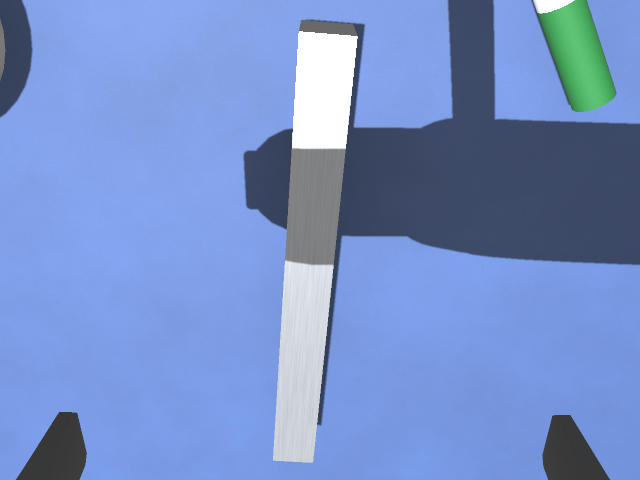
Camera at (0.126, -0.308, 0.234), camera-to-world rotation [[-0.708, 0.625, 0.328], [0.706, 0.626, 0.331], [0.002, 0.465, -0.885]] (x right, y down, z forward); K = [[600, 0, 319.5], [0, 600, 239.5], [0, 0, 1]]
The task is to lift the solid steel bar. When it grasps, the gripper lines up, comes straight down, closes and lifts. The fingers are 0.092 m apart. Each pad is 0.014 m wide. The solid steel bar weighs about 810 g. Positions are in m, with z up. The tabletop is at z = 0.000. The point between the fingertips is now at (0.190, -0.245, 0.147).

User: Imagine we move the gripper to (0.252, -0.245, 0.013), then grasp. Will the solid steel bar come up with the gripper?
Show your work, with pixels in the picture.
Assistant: Open fingertips: (106, 273) and (321, 275)
Their height above the table: 0.013 m
Way in: a finger hits the solid steel bar at (326, 280).
Answer: No.

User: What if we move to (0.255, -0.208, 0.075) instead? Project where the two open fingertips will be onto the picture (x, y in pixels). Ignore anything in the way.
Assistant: (132, 429) and (388, 430)
